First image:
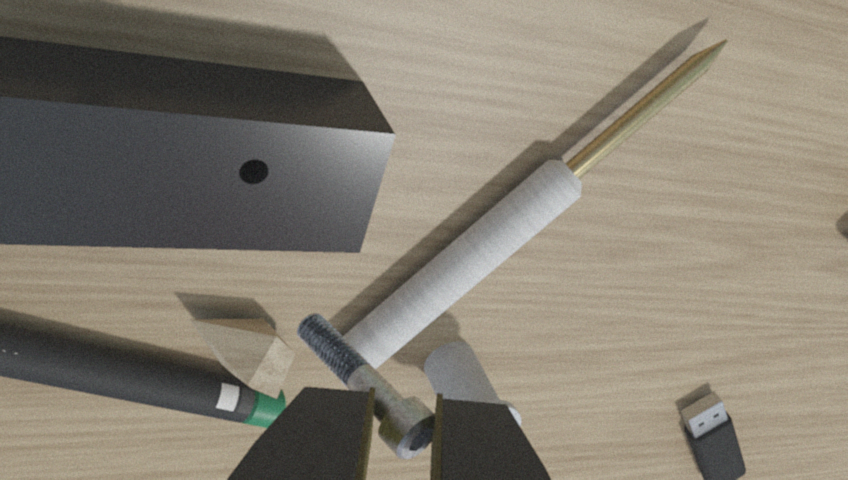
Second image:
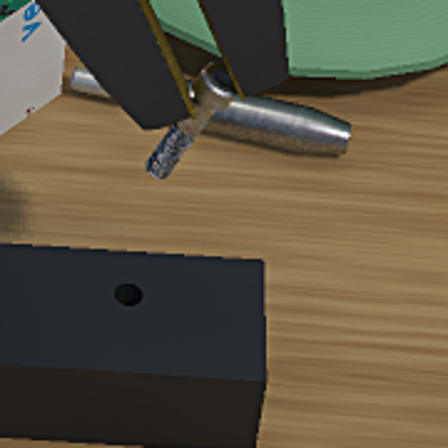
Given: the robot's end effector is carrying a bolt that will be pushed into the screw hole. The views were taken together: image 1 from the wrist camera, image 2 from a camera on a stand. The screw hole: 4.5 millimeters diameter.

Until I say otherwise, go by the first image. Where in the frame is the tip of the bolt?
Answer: [309, 324]
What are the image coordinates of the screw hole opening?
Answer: [253, 172]
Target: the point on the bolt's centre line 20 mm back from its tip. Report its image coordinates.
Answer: [411, 430]
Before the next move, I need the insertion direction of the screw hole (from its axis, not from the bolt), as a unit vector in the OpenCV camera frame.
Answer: [-0.34, -0.59, 0.73]
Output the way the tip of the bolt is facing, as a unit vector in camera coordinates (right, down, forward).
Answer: [-0.65, -0.53, 0.54]
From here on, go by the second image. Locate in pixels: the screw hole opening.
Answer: [128, 294]
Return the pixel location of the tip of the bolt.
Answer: [156, 169]
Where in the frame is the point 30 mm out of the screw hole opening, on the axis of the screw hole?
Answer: [144, 168]
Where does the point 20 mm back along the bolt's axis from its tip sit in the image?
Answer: [217, 85]
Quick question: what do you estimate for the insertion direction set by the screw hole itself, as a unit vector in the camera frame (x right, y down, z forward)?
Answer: [-0.02, 0.71, 0.71]
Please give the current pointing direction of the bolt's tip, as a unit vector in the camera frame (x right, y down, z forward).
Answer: [-0.39, 0.67, 0.64]
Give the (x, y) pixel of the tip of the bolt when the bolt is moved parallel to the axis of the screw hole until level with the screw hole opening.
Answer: [138, 306]
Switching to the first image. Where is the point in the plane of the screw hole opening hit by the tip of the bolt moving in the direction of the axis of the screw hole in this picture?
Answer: [261, 184]
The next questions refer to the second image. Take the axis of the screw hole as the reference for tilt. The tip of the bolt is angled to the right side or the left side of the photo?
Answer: It is angled to the left side.
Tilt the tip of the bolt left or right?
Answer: Right
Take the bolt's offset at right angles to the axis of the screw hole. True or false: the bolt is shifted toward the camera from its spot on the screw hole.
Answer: True
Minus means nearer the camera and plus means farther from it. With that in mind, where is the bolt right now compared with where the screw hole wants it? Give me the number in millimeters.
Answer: -2.0 mm
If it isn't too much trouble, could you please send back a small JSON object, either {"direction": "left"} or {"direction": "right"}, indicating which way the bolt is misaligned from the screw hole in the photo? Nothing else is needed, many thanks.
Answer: {"direction": "right"}
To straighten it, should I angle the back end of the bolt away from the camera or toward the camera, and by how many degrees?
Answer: Toward the camera, 4.6 degrees
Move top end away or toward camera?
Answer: toward
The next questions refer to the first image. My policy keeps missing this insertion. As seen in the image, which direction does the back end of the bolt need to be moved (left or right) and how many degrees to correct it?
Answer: Left, 20.6 degrees
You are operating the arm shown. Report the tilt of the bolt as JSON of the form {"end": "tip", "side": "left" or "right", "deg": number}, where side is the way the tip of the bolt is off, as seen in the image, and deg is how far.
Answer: {"end": "tip", "side": "left", "deg": 20.6}
